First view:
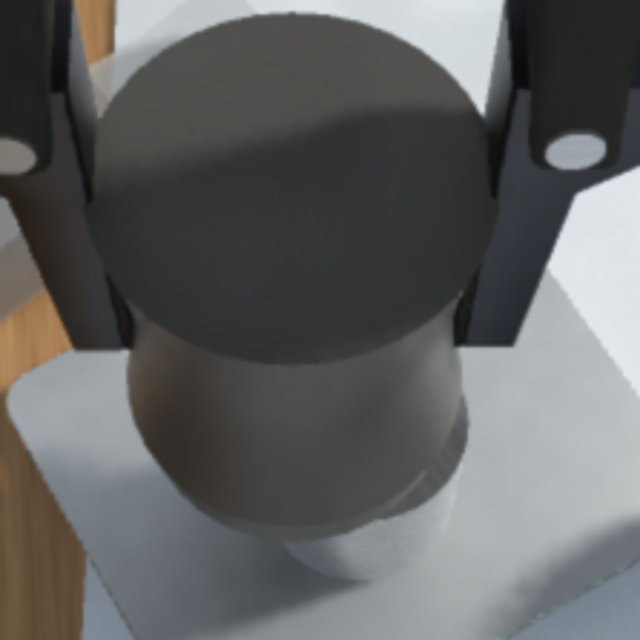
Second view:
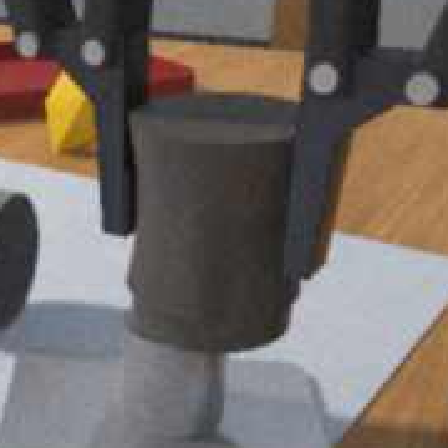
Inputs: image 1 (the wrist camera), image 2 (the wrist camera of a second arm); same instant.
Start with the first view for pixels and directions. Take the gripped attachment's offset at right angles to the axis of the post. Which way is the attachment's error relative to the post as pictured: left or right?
Left
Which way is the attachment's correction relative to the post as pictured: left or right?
Right
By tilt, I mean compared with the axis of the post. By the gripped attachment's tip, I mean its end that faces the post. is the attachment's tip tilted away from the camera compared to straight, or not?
no
